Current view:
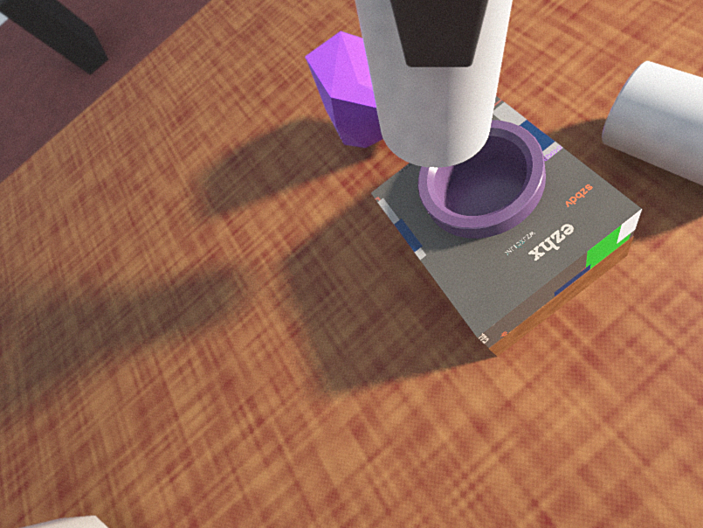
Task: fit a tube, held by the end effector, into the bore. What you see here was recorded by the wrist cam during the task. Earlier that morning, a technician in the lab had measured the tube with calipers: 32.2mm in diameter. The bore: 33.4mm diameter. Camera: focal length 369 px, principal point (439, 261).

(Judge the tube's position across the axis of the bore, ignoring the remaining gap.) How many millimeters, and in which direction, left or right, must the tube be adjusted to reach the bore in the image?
6.5 mm, right
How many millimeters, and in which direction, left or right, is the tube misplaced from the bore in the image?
6.5 mm, left
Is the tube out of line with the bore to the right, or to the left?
left
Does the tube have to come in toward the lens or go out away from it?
in
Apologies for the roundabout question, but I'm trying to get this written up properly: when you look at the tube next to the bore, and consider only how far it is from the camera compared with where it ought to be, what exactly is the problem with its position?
It's too far from the camera
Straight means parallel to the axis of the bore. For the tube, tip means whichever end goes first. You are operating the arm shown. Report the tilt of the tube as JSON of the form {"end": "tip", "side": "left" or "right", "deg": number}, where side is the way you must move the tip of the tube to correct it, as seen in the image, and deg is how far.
{"end": "tip", "side": "right", "deg": 17}
